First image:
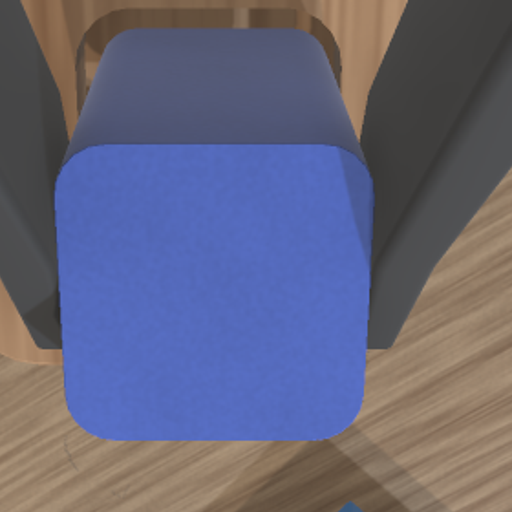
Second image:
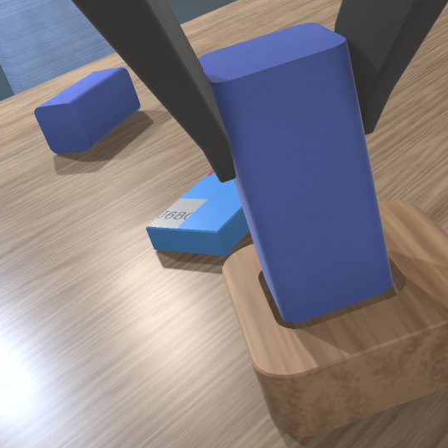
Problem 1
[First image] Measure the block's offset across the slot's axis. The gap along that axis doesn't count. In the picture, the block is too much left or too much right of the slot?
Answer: Too much right
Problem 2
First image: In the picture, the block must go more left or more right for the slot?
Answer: More left
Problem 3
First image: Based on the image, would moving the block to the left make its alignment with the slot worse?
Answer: No
